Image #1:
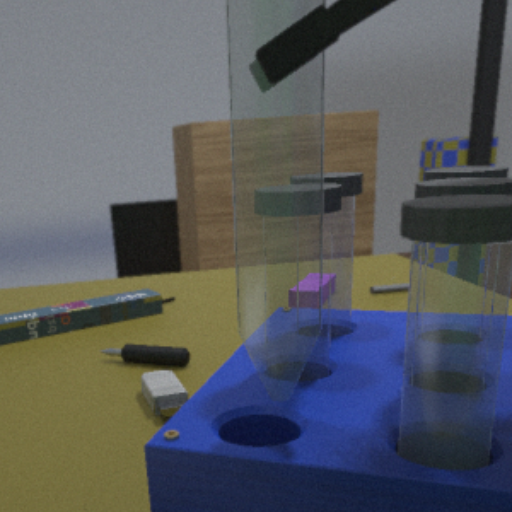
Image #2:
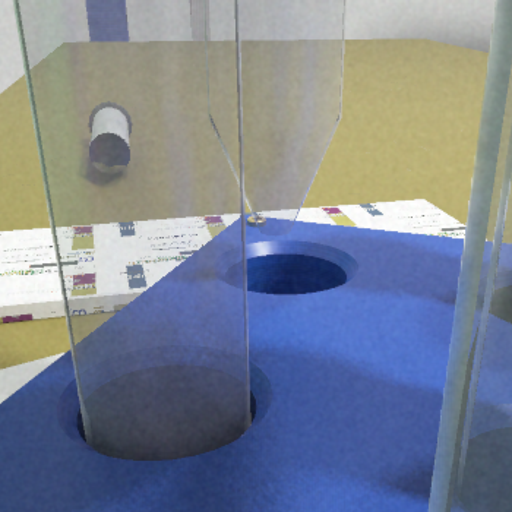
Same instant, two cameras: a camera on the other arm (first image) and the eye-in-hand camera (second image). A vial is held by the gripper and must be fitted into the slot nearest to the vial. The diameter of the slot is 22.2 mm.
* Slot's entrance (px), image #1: (259, 424)
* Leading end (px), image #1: (280, 397)
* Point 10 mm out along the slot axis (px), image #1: (258, 390)
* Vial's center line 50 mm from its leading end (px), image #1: (277, 198)
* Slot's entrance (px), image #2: (285, 265)
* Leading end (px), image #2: (275, 230)
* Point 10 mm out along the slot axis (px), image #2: (285, 211)
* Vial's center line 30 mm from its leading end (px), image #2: (274, 33)
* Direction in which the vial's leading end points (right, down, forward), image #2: [-0.01, 0.88, 0.47]
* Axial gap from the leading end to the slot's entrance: 8.3 mm
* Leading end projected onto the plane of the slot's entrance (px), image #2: (275, 276)
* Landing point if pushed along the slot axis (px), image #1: (280, 426)
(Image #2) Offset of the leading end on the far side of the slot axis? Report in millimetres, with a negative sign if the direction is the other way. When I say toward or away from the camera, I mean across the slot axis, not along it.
-5.5
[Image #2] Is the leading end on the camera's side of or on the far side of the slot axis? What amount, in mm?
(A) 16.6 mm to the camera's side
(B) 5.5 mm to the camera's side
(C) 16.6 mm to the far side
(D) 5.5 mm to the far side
B
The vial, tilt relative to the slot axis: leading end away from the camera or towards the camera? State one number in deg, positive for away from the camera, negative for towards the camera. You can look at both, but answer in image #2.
0
